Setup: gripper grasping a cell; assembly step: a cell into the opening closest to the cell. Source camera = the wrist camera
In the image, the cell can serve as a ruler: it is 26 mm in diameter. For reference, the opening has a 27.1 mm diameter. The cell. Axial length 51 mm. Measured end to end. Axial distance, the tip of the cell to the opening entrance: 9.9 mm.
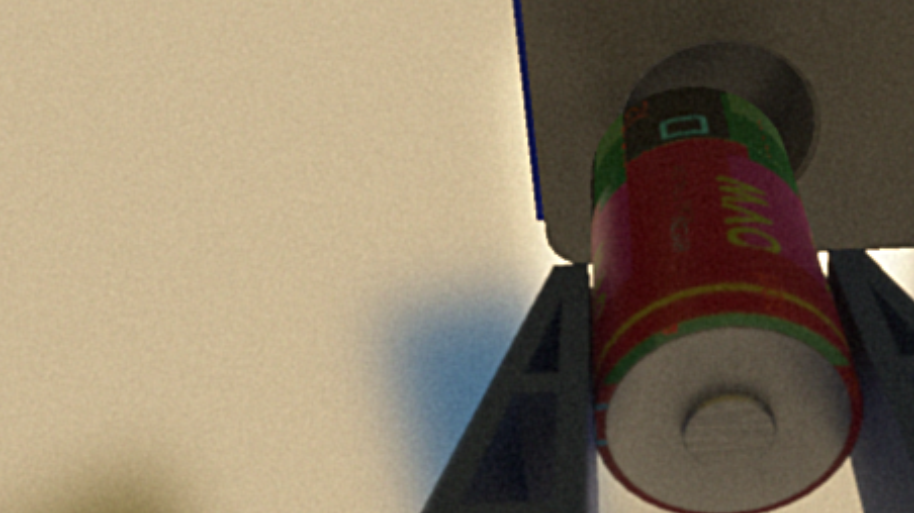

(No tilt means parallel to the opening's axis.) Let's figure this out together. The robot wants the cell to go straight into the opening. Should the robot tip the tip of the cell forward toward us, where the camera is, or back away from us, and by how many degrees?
Forward toward us, 4.1 degrees.

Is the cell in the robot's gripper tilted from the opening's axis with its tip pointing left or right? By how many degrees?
left, 0.8 degrees

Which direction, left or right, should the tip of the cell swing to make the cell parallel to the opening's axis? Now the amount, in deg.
right, 0.8 degrees
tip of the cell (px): [688, 176]
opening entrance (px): [717, 134]
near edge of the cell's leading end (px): [673, 87]
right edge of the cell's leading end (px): [786, 159]
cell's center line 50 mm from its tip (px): [728, 426]
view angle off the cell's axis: 28.8 degrees
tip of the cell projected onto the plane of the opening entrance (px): [683, 138]
